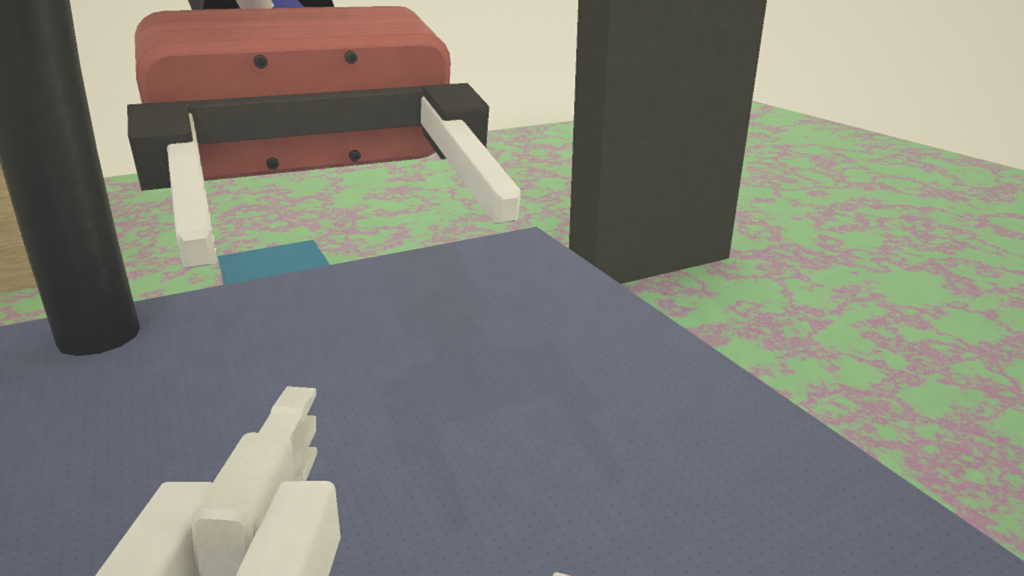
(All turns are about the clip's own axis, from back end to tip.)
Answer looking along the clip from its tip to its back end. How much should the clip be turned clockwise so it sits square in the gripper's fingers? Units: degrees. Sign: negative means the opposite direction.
+5
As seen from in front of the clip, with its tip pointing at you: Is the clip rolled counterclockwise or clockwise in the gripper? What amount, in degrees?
5° counterclockwise
